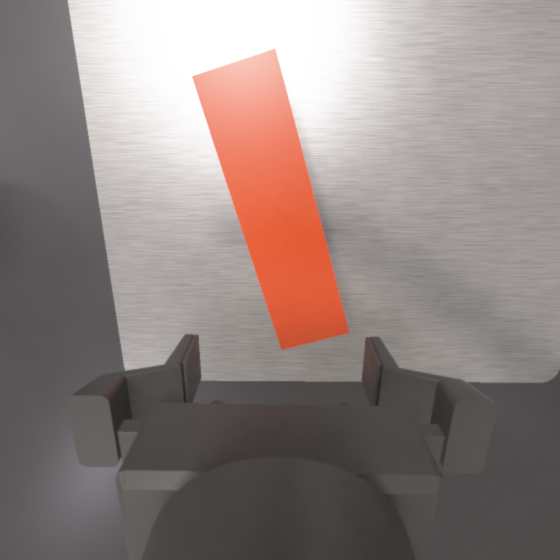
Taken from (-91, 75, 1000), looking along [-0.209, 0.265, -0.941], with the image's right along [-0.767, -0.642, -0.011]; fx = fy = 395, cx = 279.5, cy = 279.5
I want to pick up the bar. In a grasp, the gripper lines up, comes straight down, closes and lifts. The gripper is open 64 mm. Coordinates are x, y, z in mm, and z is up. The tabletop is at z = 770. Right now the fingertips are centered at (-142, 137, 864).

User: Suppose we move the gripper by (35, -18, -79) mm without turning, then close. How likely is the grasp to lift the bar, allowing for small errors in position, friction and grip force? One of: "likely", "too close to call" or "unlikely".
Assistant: unlikely
